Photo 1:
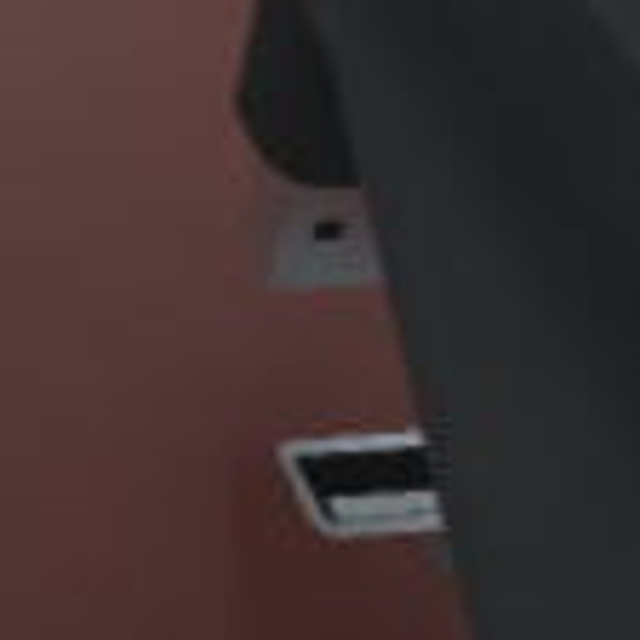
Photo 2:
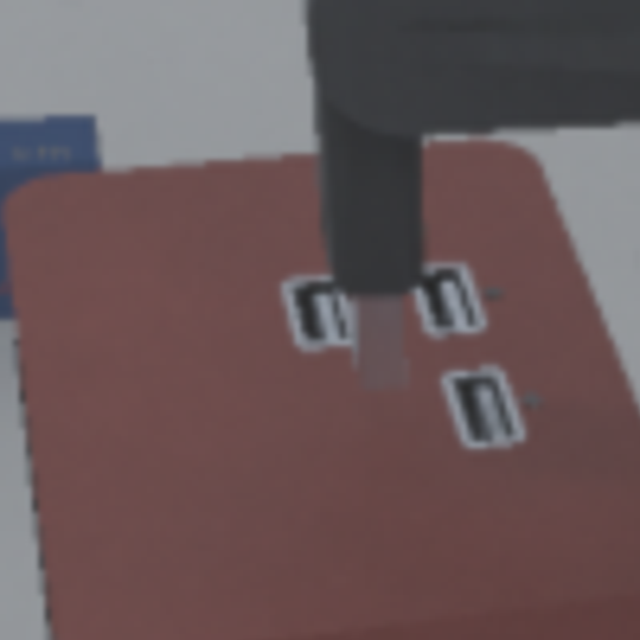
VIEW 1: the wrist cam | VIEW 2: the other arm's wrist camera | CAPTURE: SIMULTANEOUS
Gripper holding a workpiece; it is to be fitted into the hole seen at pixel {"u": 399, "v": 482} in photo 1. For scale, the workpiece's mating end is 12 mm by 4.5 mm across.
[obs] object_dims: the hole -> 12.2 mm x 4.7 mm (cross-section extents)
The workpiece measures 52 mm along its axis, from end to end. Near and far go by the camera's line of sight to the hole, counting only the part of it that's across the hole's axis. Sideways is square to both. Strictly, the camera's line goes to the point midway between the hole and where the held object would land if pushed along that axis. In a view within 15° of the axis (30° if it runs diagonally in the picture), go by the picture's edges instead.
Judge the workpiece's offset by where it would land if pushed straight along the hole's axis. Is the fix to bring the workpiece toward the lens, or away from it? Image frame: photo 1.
Toward the lens, 8 mm.
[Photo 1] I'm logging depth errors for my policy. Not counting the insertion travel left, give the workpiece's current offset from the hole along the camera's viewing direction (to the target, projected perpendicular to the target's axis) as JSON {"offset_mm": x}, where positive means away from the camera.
{"offset_mm": 8}
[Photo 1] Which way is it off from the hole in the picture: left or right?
Left
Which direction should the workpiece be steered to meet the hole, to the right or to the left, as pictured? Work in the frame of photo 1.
It should be steered to the right.
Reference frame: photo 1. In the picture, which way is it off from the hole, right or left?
left
